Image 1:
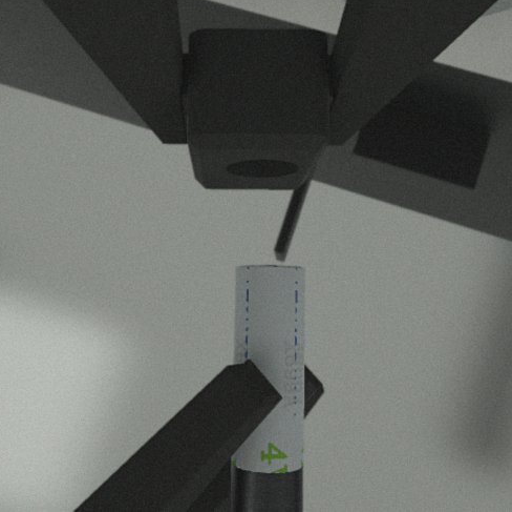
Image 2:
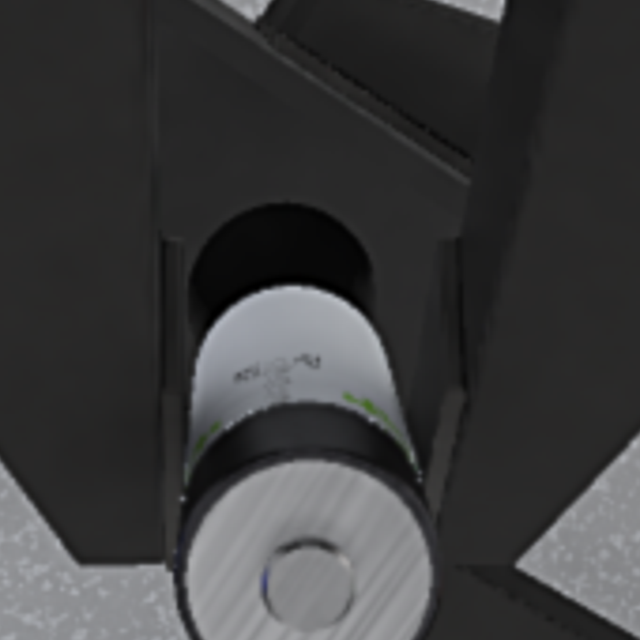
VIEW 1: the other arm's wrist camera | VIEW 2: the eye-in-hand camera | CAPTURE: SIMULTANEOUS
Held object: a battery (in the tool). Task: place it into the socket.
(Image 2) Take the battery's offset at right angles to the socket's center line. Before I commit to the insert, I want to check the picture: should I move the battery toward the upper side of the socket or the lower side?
Move it toward the upper side in the picture.
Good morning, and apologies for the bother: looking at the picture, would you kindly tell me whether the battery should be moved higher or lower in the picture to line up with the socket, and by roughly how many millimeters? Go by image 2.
Higher, by 1.9 mm
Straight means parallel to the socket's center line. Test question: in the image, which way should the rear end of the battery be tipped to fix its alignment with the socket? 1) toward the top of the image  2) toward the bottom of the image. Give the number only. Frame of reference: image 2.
2
